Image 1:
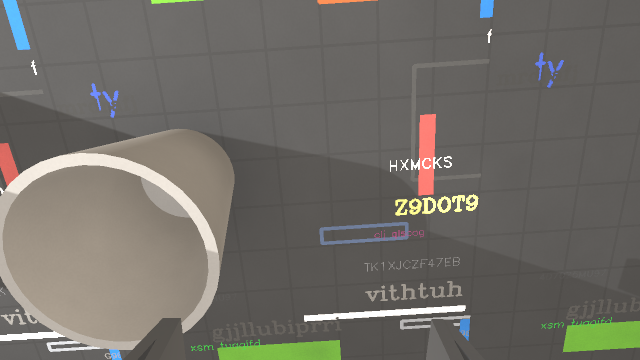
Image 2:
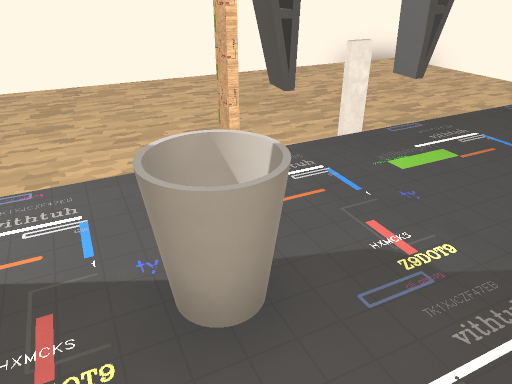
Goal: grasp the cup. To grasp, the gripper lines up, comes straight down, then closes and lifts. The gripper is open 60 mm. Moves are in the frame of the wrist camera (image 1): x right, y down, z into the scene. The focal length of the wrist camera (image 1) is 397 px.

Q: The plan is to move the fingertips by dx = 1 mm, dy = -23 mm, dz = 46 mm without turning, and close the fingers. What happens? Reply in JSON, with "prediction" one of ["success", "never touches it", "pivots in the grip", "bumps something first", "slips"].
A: {"prediction": "bumps something first"}

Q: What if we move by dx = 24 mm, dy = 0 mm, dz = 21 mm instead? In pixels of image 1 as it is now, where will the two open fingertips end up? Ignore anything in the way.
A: (290, 315) and (490, 316)

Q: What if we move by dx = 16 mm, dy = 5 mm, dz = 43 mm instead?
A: (270, 308) and (439, 309)

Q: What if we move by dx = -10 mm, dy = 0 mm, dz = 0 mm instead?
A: (141, 344) and (385, 345)

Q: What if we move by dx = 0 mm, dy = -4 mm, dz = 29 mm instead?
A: (215, 294) and (403, 295)
